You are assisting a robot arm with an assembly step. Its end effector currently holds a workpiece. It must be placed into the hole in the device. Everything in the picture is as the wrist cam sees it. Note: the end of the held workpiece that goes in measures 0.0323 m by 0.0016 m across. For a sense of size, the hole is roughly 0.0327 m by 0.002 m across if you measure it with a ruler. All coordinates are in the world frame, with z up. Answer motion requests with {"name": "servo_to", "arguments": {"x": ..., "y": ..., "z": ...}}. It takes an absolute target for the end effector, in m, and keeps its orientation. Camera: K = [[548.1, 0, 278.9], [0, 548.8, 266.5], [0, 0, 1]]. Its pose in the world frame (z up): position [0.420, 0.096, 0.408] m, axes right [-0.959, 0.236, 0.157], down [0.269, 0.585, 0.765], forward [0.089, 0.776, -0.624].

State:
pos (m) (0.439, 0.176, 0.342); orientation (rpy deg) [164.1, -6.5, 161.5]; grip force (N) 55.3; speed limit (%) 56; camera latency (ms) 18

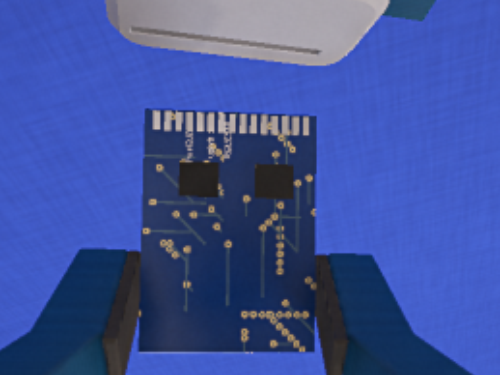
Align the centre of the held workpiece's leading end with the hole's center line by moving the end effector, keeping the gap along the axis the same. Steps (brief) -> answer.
Now at (0.439, 0.176, 0.342)
Move by (-0.001, -0.008, 0.006)
x: 0.439 - 0.001 = 0.438
y: 0.176 - 0.008 = 0.168
z: 0.342 + 0.006 = 0.348
So: {"name": "servo_to", "arguments": {"x": 0.438, "y": 0.168, "z": 0.348}}
